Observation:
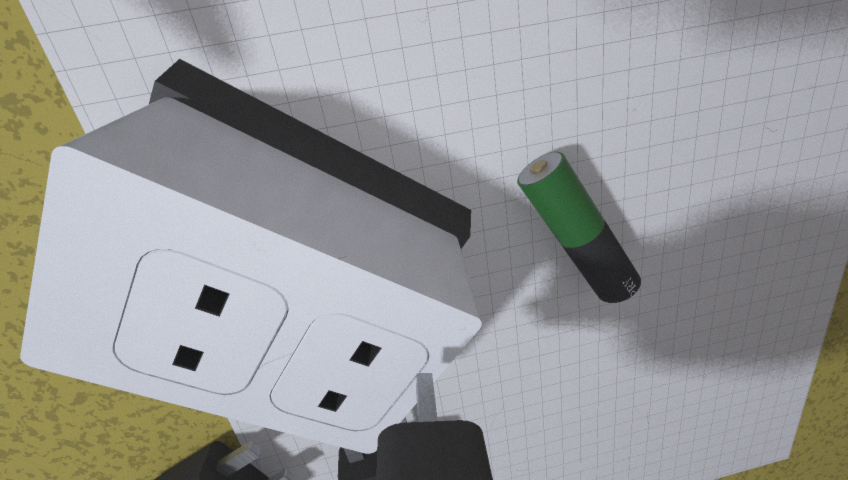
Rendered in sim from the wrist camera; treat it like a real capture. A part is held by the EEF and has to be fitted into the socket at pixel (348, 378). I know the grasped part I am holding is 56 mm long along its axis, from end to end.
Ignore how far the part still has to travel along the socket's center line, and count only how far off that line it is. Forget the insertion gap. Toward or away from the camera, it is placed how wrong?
Too far away from the camera

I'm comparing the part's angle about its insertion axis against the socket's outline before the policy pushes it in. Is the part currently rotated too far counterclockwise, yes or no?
Yes.

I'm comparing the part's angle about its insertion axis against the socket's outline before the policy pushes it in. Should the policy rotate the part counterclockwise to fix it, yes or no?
No.

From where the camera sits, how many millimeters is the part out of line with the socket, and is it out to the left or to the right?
21 mm, to the right

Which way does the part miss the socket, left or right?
right

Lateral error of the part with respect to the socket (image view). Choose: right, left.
Right
